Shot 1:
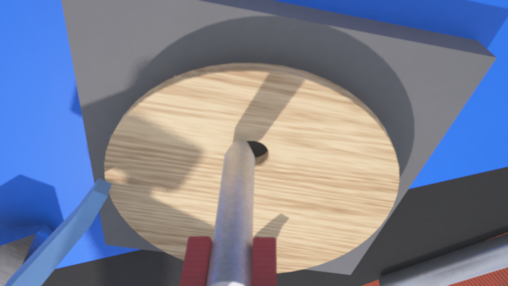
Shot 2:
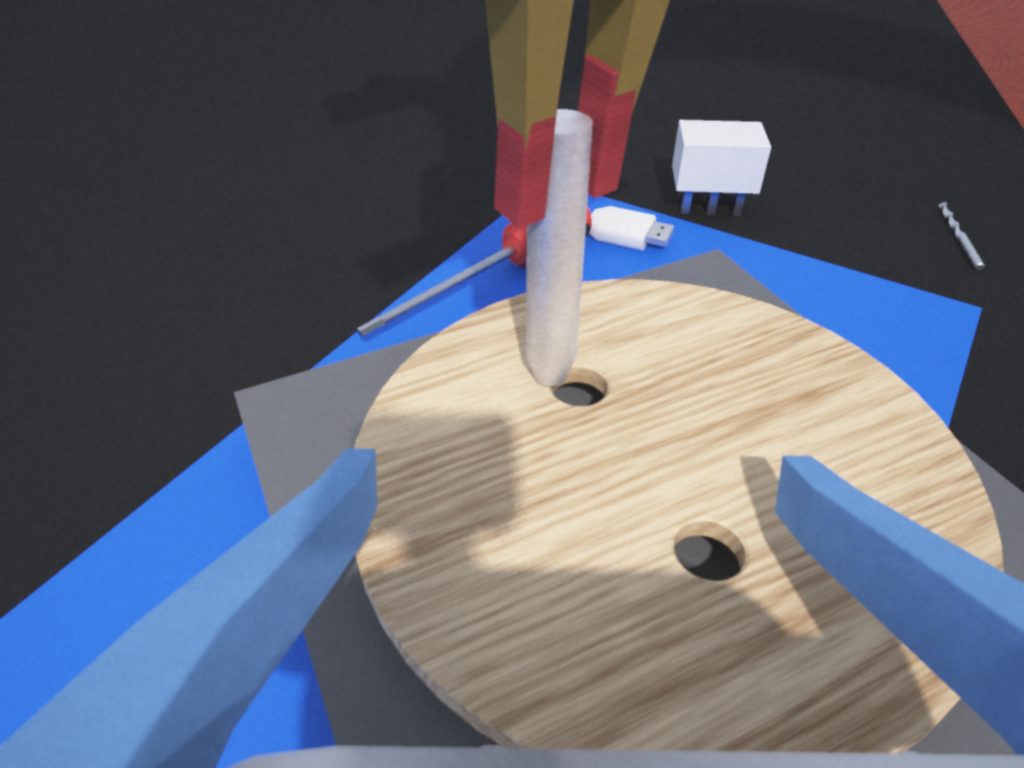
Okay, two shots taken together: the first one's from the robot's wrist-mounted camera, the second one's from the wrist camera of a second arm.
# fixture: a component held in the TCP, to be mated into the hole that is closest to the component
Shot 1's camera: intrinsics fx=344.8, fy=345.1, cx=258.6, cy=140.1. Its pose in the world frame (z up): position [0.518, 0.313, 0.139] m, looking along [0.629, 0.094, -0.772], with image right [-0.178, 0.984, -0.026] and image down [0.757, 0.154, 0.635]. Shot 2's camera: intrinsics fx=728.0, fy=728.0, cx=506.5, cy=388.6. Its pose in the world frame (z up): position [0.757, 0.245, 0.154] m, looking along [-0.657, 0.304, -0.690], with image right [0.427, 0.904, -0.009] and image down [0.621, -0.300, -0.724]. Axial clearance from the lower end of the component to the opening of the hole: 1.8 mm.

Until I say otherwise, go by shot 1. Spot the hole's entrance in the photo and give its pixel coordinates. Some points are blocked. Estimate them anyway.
(252, 154)
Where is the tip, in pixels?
(240, 147)
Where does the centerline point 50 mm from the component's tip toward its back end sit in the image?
(233, 234)
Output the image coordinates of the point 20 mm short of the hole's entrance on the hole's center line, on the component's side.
(250, 184)
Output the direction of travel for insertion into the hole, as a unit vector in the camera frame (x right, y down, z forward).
[0.03, -0.64, 0.77]
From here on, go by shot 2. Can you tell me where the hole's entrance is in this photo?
(579, 384)
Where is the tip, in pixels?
(550, 375)
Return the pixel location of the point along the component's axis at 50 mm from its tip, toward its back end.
(556, 214)
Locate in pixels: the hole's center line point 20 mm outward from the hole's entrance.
(583, 328)
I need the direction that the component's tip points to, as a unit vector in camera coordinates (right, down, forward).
[0.01, 0.75, 0.66]
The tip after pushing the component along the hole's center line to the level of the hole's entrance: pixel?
(550, 380)
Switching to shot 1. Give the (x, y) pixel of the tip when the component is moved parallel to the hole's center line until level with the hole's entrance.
(240, 144)
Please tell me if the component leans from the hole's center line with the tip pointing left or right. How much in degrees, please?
Left, 1°
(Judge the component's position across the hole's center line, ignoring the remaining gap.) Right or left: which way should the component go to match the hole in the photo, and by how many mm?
Right, 6.1 mm
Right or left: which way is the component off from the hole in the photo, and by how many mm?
Left, 6.1 mm
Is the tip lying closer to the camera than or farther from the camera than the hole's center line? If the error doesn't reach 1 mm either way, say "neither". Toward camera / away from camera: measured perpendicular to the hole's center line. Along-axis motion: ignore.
Closer
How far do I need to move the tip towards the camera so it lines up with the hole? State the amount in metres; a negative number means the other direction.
-0.0055
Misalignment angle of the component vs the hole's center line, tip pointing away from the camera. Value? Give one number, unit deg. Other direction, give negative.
+2
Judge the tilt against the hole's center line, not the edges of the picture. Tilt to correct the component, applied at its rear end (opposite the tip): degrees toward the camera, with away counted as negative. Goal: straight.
-2°
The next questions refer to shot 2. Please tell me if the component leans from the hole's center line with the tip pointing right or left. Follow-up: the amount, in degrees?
0°
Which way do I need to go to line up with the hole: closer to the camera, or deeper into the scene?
Closer to the camera.
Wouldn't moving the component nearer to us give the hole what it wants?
Yes
